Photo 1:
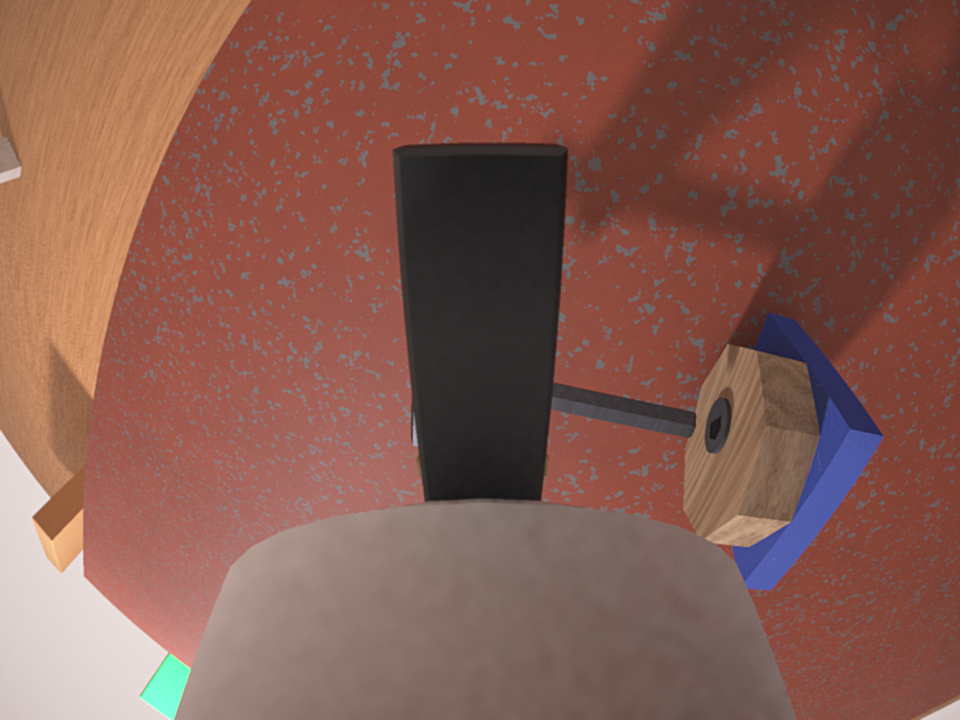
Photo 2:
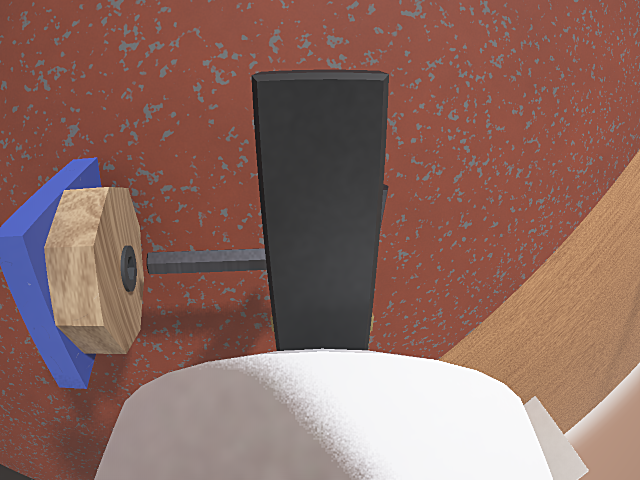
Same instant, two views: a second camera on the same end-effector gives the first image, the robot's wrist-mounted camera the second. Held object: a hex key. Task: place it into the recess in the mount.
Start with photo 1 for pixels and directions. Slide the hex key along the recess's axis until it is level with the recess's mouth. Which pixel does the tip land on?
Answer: (713, 429)
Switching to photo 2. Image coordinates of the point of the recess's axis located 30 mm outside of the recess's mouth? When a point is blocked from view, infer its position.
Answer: (227, 264)
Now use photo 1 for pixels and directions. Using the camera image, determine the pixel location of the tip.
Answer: (692, 424)
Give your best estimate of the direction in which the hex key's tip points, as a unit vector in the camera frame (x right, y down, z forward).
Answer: [0.97, 0.20, -0.16]
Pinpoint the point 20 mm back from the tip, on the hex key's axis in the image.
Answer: (615, 409)
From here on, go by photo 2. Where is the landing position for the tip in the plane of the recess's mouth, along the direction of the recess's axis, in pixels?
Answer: (130, 263)
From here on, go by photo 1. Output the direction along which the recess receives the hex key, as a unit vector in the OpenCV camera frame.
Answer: [0.97, 0.20, -0.16]
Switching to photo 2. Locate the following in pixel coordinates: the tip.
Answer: (148, 263)
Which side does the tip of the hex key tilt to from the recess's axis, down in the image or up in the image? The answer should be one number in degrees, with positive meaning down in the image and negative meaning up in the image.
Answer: -0.3
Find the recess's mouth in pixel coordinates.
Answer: (130, 268)
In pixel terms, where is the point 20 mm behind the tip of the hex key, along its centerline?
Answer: (213, 260)
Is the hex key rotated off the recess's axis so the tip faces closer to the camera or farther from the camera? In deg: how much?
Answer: 0.3 degrees closer
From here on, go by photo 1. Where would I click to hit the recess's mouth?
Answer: (715, 425)
